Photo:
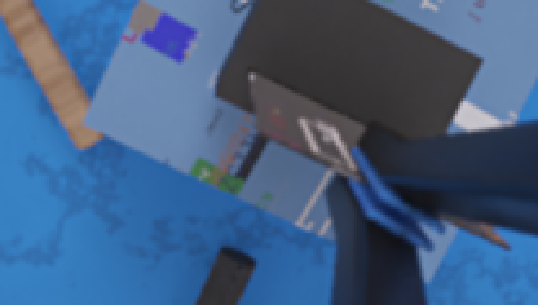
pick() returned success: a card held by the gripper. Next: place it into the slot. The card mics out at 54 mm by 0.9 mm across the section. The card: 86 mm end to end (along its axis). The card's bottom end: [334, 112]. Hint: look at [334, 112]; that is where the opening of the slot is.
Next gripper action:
It's lined up and straight, so push it straight in.

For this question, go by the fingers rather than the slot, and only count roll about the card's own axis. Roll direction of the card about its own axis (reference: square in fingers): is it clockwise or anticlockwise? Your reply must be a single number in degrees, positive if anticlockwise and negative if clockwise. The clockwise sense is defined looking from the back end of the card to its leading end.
6
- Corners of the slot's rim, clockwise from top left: [252, 70], [415, 149], [413, 153], [250, 74]
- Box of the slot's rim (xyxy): [250, 70, 415, 153]
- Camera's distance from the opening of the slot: 24.1 cm

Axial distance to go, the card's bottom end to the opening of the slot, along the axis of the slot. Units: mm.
Can't tell exactly from nearly end-on: about 0 to 5 mm. A look from the side would settle it.
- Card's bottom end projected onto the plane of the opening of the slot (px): [334, 112]
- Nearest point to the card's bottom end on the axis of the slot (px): [334, 112]
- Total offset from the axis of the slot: 0.1 mm
